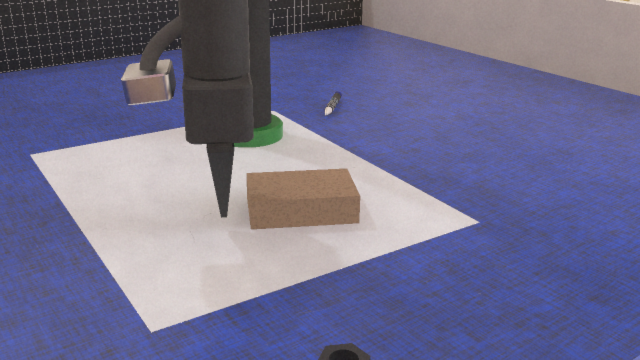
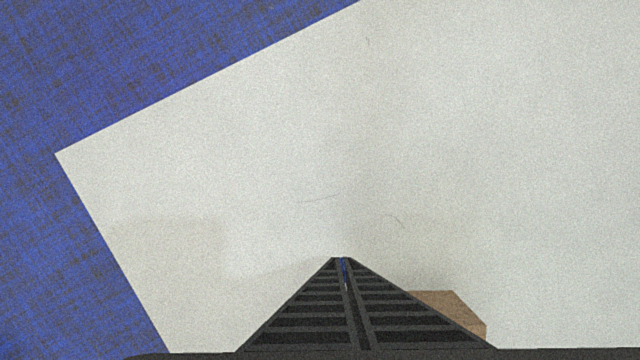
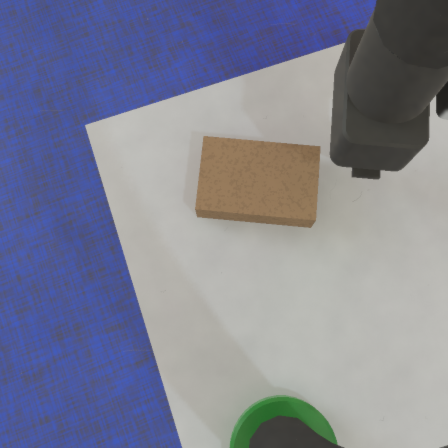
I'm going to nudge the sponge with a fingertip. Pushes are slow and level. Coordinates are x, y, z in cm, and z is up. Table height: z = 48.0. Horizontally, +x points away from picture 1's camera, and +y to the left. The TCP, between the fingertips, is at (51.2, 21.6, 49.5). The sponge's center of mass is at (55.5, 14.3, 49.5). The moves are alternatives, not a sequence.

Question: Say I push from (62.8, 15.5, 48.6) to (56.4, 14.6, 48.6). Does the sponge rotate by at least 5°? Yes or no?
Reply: No

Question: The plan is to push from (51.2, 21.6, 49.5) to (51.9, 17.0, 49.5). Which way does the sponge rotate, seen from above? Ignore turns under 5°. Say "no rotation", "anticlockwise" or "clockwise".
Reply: anticlockwise

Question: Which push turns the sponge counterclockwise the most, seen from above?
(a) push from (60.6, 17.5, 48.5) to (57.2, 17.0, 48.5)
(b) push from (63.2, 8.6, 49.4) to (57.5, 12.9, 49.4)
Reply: (a)
